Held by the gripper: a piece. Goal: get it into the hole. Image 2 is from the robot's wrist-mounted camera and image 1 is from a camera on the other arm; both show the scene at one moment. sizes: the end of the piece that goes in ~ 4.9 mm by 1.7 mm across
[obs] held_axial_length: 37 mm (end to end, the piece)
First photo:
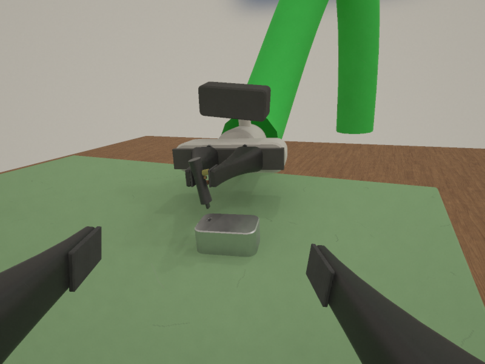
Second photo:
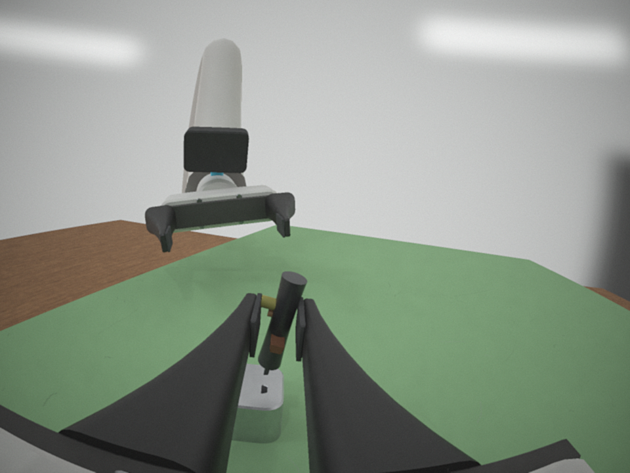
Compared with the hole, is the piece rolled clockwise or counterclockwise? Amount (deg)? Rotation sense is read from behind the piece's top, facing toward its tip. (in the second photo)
Hard to tell from this view: probably between 21.0° clockwise and 10.0° counterclockwise. A closer look or another angle would help.
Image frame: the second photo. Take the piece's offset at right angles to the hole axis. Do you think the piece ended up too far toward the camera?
Yes
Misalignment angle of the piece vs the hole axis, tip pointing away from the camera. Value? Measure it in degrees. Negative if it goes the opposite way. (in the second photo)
1.2
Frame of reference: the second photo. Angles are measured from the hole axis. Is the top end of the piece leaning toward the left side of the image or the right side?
Right side
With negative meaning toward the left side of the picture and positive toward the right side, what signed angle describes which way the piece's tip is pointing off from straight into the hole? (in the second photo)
-10.6°
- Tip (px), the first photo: (208, 207)
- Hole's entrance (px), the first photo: (209, 219)
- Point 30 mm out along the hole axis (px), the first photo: (205, 180)
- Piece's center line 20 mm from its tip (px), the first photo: (200, 181)
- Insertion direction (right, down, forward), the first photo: [0.05, 0.94, 0.32]
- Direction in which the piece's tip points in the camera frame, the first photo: [0.23, 0.94, 0.27]
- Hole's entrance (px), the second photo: (264, 389)
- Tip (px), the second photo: (266, 371)
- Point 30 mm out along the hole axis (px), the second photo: (268, 316)
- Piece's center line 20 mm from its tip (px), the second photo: (280, 323)
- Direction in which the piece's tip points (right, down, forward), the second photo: [-0.29, 0.94, 0.16]
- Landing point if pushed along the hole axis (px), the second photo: (265, 391)
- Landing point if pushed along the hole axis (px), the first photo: (209, 219)
